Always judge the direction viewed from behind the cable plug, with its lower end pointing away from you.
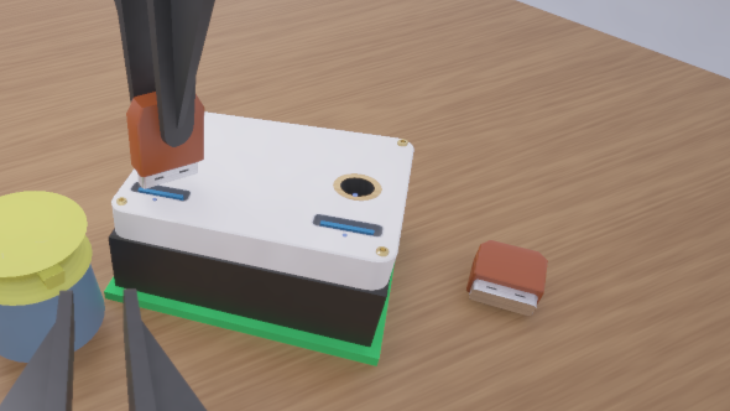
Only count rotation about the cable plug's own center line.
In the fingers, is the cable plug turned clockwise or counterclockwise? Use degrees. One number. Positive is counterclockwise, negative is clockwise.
-13
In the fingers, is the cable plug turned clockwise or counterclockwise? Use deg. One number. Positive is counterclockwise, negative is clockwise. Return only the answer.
-13
